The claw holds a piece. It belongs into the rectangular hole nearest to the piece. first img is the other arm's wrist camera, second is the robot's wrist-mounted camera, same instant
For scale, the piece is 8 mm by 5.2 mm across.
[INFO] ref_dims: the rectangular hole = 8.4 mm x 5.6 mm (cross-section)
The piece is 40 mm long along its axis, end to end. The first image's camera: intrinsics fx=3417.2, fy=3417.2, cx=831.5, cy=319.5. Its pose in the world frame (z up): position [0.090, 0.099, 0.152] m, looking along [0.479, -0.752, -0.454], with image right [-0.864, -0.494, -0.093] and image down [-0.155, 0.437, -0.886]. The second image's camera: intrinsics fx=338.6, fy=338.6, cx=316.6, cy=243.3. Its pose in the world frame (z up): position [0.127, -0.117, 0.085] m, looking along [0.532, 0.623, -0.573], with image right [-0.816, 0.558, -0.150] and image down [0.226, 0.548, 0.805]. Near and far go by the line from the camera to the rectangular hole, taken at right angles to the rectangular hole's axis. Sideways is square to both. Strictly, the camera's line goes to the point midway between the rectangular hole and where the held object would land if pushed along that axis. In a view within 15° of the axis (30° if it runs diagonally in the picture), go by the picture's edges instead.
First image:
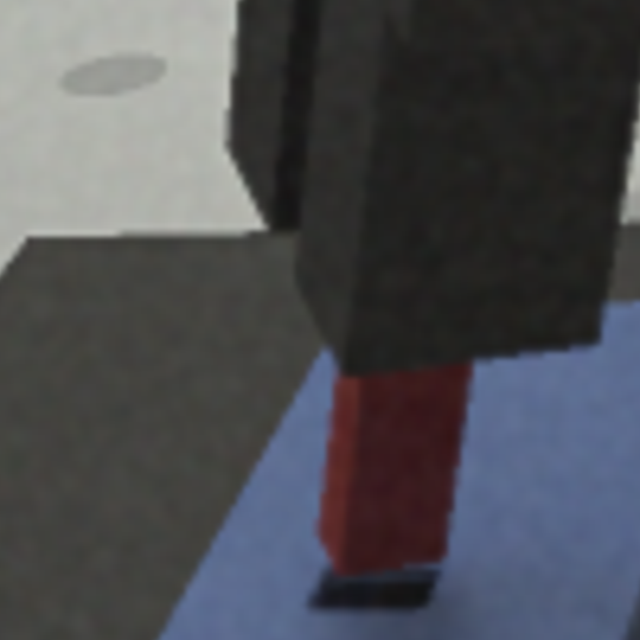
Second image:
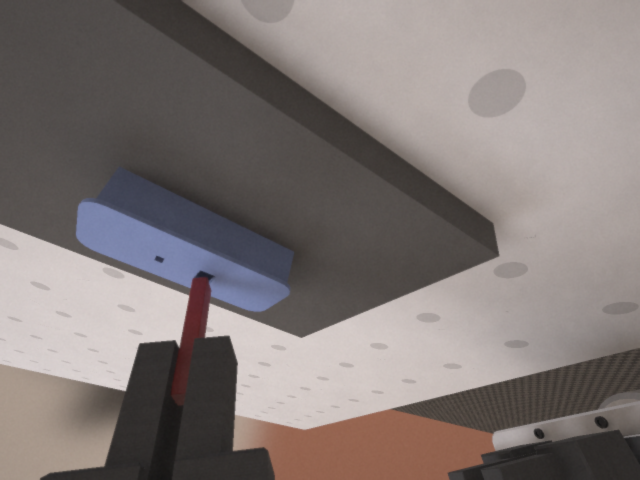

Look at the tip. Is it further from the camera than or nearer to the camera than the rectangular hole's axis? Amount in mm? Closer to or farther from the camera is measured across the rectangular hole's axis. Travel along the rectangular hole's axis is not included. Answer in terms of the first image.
0.3 mm nearer
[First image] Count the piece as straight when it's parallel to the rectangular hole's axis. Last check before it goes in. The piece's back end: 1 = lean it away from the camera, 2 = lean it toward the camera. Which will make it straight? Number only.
1
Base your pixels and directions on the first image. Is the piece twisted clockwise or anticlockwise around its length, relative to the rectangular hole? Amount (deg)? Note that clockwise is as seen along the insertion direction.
33 deg anticlockwise
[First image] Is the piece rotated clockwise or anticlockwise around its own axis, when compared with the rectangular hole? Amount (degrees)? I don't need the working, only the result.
33 deg anticlockwise
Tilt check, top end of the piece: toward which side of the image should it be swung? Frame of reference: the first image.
Left
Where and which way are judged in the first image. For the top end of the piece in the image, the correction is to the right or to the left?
left
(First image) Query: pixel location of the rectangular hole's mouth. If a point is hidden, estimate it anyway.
(374,586)
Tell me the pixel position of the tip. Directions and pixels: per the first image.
(381,547)
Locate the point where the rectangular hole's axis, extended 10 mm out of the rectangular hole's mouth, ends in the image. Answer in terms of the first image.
(352,462)
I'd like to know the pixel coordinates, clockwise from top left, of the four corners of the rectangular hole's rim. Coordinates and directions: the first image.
(327,565), (442,564), (423,607), (306,608)
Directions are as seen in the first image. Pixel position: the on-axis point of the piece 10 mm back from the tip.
(395,435)
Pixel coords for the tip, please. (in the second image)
(202,284)
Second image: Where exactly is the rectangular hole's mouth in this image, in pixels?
(204,277)
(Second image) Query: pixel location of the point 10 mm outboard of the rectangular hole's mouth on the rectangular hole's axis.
(194,302)
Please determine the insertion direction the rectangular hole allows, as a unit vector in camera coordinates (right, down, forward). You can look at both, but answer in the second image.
[0.15, -0.81, 0.57]
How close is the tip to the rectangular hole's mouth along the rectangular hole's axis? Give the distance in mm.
3.2 mm
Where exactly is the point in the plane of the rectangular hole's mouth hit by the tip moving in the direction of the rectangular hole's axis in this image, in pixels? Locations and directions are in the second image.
(205,276)
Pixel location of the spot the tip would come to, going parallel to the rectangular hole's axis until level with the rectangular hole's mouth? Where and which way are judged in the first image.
(388,586)
